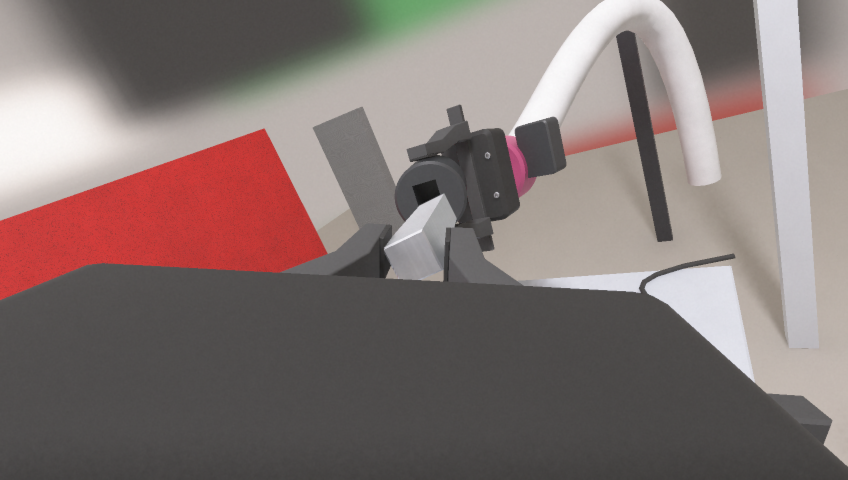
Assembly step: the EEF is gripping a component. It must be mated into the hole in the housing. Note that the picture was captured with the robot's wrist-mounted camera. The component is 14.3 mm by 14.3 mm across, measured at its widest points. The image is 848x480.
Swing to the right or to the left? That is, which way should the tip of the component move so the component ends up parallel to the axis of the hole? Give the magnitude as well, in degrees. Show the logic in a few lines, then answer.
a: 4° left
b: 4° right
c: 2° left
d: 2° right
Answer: Tip at (438, 211)
50 mm back along its center line: (427, 232)
If it were straight, that would be at (430, 239)
The difference has a component of 3.5 px to the left
At about 2.5 px/mm, that's 3.5 / 2.5 = 1.4 mm
Its rear end leans asin(1.4 / 50) = 2° that way, so its tip points to the right
Answer: c
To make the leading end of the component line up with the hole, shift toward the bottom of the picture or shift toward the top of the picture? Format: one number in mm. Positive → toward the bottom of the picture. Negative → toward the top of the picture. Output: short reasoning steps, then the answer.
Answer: Tip at (438, 211), hole at (427, 194)
Gap along the axis ≈ 64.5 mm
Pushed straight in, it lands at (444, 190)
Its miss has a component of 4.1 px toward the top of the picture
Scale that way ≈ 1.48 px/mm
Offset = 4.1 / 1.48 = 2.8 mm
Answer: 2.8
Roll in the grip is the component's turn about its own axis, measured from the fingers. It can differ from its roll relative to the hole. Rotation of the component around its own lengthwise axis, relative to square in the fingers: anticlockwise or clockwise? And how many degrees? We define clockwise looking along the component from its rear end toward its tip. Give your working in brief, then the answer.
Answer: Across its tip, its midline runs from (432, 200) to (443, 222)
Square in the fingers, that would run from (438, 199) to (437, 224)
So it's rolled about 29° anticlockwise
Answer: anticlockwise, 29°
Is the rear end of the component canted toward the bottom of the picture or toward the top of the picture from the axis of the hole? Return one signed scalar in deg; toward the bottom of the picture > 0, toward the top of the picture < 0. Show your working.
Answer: Tip at (438, 211)
50 mm back along its center line: (427, 232)
If it were straight, that would be at (430, 239)
The difference has a component of 6.5 px toward the top of the picture
At about 2.41 px/mm, that's 6.5 / 2.41 = 2.7 mm
Its rear end leans asin(2.7 / 50) = 3° that way, so its tip points toward the bottom of the picture
Answer: -3
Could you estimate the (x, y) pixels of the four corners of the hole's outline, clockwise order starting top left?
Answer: (412, 186), (435, 179), (442, 202), (419, 209)
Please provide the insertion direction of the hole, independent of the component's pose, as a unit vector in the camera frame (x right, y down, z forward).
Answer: [0.09, -0.28, 0.95]
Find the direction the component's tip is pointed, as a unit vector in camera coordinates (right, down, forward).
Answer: [0.12, -0.23, 0.97]
